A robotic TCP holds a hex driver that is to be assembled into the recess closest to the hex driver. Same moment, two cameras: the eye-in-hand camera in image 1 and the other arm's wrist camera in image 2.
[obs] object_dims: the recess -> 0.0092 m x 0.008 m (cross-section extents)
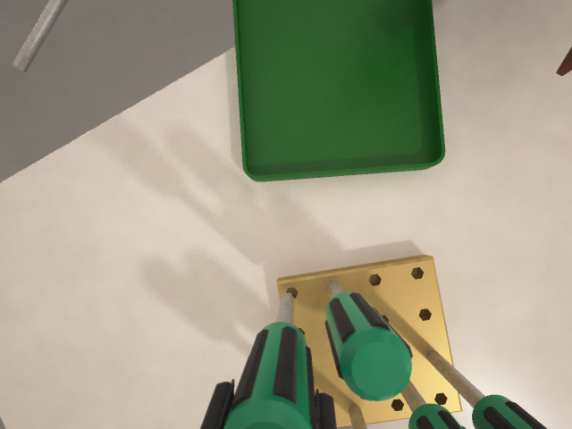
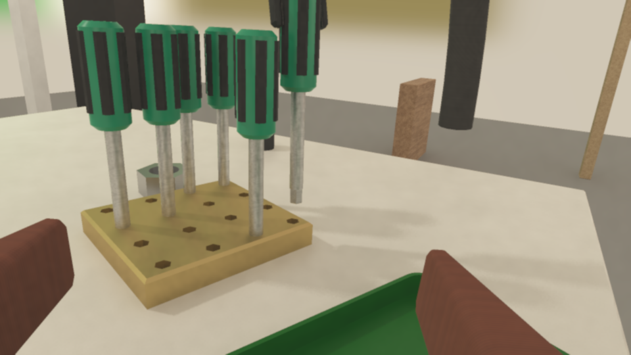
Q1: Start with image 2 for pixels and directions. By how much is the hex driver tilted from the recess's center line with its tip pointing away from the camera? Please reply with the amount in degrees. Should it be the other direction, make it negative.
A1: -1

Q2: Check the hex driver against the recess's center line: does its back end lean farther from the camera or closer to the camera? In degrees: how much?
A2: farther, 1 deg

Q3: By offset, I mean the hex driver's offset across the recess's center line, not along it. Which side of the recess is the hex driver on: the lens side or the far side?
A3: the far side

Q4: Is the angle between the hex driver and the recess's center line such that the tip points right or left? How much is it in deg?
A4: right, 1 deg

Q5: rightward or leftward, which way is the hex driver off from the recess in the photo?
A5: rightward

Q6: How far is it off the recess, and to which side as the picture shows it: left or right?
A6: 2 mm to the right

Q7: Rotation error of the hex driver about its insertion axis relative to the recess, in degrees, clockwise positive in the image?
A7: +9

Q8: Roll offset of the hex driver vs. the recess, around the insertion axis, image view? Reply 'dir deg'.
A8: cw 9
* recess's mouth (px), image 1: (291, 293)
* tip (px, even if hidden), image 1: (287, 298)
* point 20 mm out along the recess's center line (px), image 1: (290, 300)
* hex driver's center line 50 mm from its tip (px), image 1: (284, 325)
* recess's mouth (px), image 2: (292, 221)
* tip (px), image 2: (295, 201)
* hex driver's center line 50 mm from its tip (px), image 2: (297, 128)
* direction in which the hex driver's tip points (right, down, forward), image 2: [-0.03, 0.95, 0.31]
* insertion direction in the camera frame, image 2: [-0.05, 0.94, 0.33]
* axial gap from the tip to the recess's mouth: 13 mm
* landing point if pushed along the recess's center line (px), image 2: (295, 220)
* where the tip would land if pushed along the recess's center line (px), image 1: (288, 293)

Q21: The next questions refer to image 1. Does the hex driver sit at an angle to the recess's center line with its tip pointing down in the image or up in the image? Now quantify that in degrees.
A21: up, 1 deg
